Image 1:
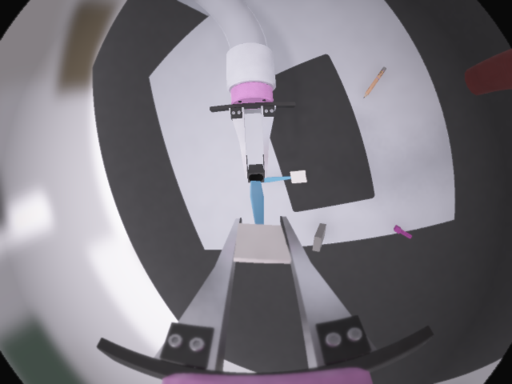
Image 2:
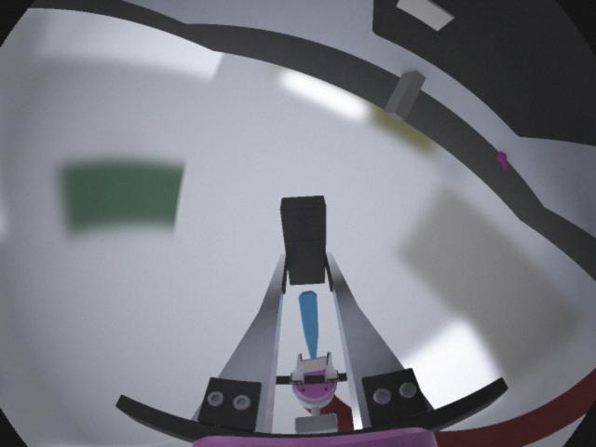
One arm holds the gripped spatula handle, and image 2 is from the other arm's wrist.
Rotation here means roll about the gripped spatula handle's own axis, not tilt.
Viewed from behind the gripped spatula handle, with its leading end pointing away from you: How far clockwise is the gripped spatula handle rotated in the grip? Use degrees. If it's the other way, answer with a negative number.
7

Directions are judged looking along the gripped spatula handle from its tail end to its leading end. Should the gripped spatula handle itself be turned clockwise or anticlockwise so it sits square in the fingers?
anticlockwise
